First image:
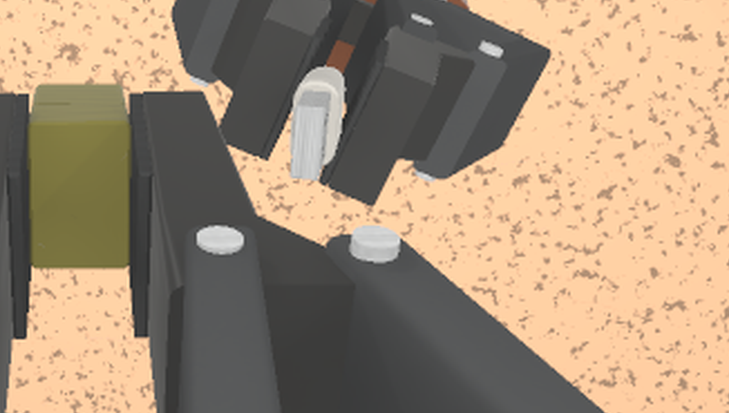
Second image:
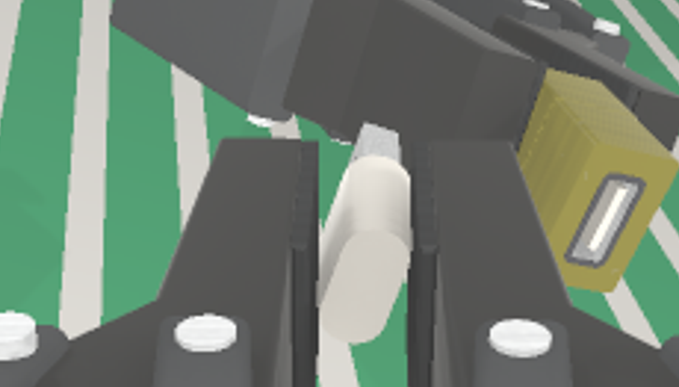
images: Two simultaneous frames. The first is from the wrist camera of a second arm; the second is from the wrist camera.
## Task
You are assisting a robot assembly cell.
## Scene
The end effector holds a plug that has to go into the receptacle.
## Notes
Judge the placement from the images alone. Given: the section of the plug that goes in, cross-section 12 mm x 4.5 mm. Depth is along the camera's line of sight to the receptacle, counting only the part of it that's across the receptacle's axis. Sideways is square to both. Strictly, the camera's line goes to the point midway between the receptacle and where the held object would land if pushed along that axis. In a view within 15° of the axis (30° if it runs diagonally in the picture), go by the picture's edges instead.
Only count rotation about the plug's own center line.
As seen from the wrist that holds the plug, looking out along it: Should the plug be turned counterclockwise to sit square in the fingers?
Yes
